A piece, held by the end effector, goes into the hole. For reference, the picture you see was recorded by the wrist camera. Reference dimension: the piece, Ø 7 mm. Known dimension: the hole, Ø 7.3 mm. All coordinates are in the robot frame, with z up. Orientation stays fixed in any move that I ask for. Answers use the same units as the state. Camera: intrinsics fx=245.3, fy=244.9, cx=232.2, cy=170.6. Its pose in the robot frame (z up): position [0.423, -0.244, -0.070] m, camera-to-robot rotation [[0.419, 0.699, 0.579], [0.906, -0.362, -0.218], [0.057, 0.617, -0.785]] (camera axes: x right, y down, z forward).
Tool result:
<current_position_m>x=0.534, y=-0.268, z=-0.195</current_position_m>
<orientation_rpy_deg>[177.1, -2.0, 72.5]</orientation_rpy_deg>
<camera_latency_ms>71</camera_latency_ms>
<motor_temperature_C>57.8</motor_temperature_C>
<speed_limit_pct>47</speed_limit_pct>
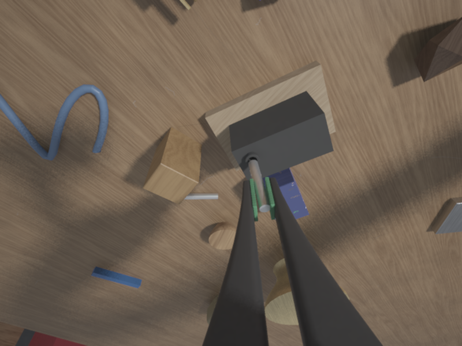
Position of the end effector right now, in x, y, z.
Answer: x=0.534, y=-0.268, z=-0.195

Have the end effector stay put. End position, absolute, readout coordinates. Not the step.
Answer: x=0.534, y=-0.268, z=-0.195

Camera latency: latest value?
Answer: 71 ms

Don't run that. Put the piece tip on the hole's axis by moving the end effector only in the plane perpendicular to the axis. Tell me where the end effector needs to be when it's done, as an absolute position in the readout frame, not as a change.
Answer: x=0.533, y=-0.268, z=-0.195
